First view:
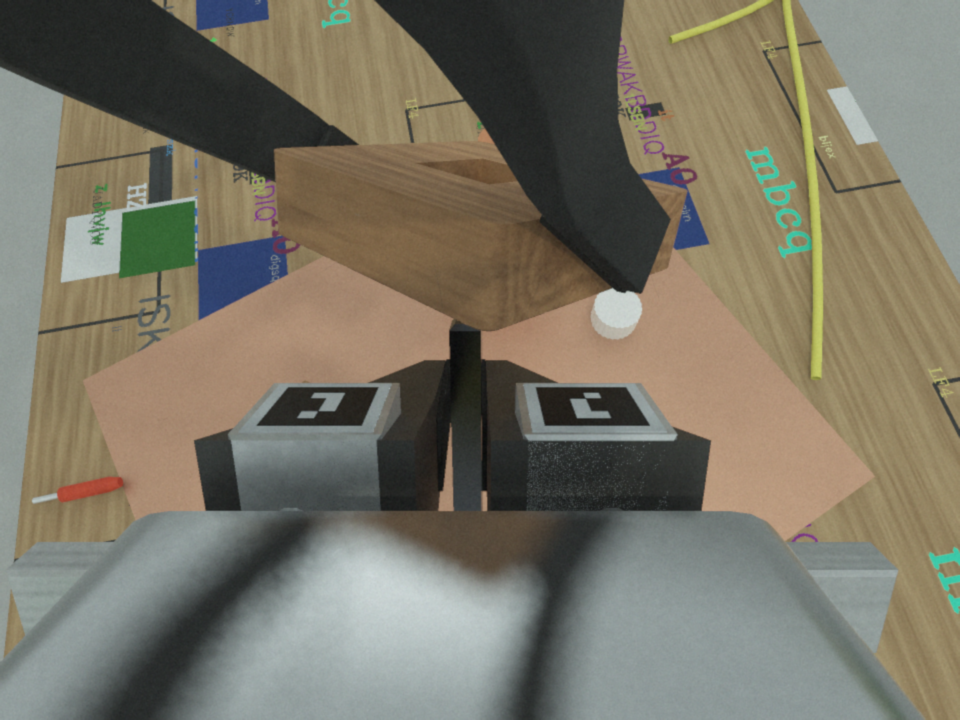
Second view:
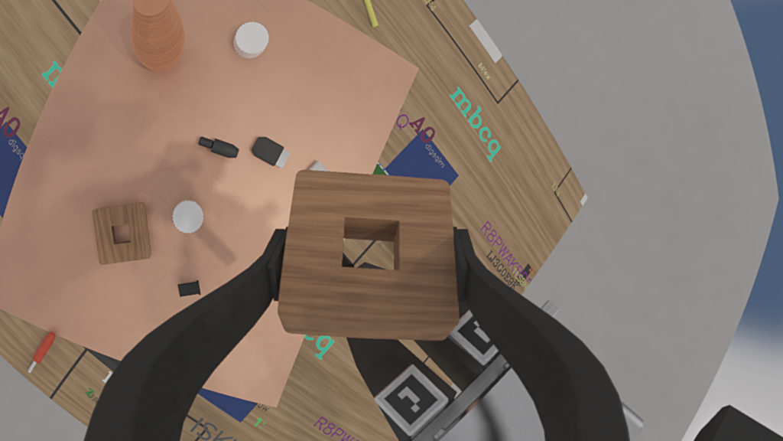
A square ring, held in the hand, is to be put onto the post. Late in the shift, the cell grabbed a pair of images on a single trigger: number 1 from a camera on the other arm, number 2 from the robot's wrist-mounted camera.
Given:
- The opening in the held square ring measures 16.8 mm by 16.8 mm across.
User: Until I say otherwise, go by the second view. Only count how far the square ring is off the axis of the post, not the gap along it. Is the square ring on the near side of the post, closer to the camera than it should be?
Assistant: Yes
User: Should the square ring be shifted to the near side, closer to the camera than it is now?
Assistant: No
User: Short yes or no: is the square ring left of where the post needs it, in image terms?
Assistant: No
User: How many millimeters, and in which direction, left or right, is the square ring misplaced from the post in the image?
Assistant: 9.1 mm, right
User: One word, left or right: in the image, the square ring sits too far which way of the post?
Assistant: right
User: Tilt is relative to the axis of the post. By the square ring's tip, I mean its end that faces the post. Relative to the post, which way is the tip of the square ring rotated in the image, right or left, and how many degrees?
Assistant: Left, 7 degrees
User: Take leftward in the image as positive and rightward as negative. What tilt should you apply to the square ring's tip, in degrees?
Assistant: -7°
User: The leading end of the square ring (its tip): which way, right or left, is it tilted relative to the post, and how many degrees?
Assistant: Left, 7°
